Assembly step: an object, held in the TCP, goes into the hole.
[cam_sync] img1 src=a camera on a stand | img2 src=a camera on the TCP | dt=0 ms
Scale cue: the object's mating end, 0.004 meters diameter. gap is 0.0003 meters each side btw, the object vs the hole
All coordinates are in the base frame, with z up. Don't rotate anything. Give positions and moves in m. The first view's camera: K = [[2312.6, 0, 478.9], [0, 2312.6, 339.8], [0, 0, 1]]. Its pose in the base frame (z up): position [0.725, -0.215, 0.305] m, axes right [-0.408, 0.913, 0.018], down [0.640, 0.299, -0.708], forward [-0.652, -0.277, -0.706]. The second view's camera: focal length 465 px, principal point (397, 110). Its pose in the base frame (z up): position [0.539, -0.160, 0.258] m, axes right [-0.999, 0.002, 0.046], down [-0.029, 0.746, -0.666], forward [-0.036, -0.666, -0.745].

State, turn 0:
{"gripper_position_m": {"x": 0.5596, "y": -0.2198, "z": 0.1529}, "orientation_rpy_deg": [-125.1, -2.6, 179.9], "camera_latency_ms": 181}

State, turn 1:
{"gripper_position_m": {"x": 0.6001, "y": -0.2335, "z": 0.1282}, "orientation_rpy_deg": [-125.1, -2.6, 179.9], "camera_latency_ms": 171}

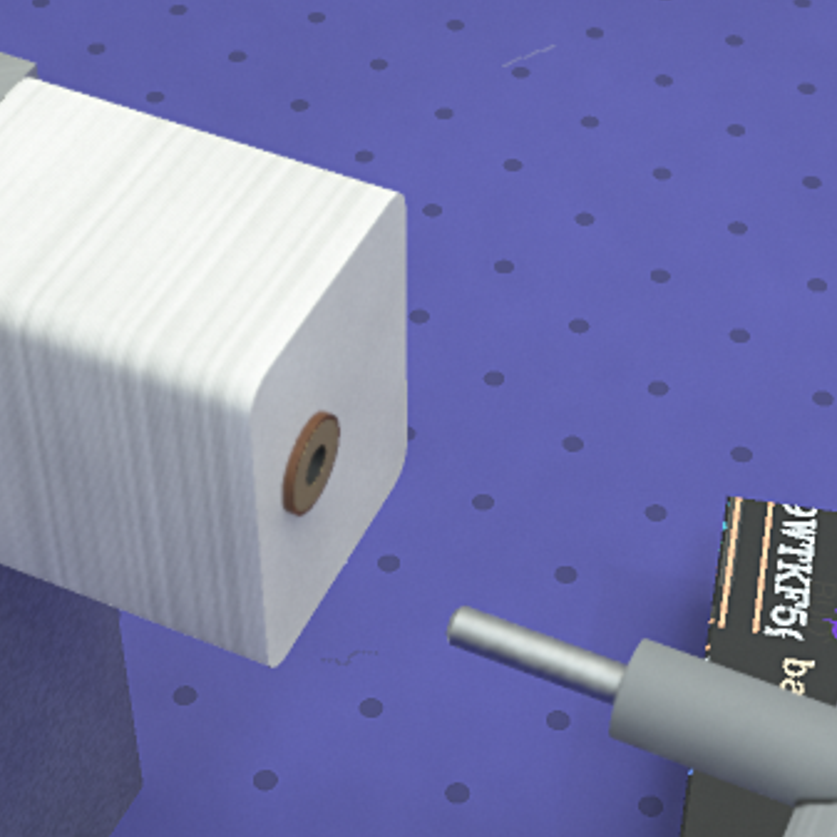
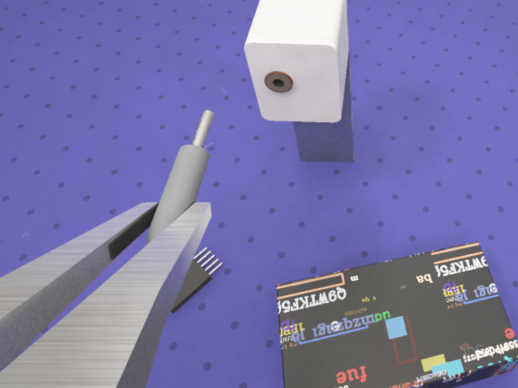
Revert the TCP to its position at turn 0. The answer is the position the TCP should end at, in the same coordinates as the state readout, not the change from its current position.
{"x": 0.5596, "y": -0.2198, "z": 0.1529}
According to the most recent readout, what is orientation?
[-125.1, -2.6, 179.9]
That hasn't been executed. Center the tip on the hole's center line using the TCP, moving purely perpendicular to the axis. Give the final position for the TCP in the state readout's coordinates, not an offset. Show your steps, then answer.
Now at {"x": 0.6001, "y": -0.2335, "z": 0.1282}
Move by {"x": -0.0193, "y": 0.0000, "z": -0.0087}
x: 0.6001 - 0.0193 = 0.5808
y: -0.2335 + 0.0000 = -0.2335
z: 0.1282 - 0.0087 = 0.1195
So: {"x": 0.5808, "y": -0.2335, "z": 0.1195}
